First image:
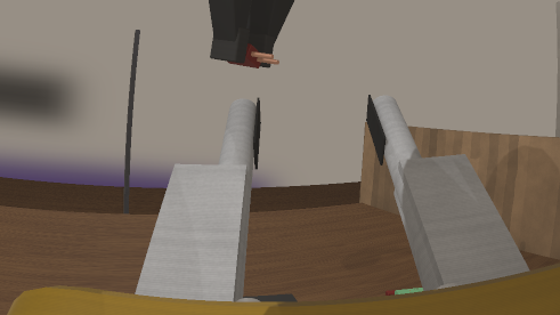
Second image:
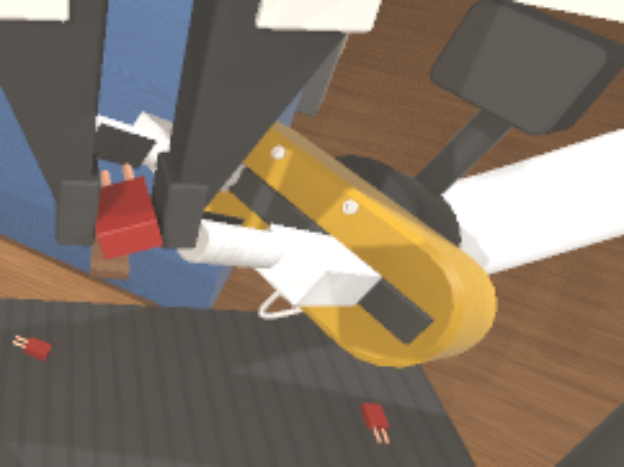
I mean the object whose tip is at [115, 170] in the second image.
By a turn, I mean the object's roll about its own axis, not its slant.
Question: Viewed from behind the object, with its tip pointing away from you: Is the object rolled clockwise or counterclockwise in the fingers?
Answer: Counterclockwise

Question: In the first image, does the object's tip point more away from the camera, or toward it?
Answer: Toward

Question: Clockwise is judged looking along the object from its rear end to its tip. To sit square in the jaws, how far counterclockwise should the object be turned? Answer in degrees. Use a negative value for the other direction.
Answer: -20

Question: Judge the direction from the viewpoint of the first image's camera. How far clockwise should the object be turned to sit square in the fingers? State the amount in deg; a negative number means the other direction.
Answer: -20
